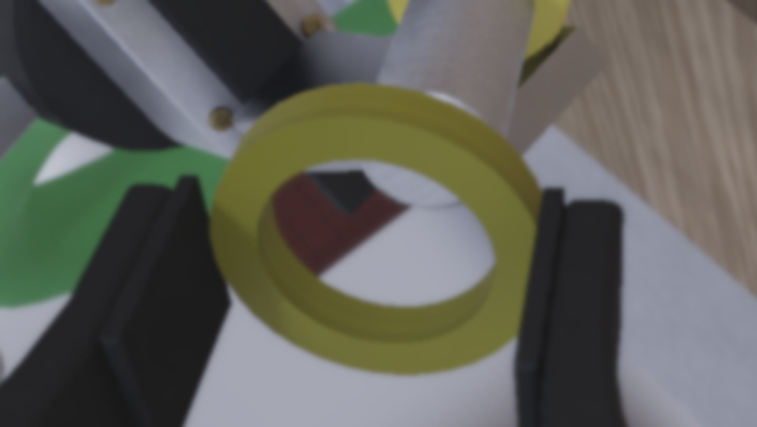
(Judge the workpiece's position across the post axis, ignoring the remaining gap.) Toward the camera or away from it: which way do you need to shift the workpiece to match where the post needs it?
Toward
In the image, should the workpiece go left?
No
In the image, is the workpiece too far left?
Yes
